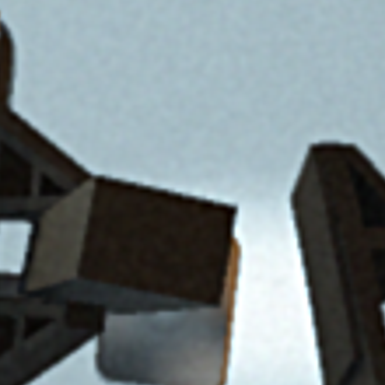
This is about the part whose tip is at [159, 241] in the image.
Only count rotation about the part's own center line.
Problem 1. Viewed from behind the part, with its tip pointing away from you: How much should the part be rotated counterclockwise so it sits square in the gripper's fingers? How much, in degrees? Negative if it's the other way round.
-5
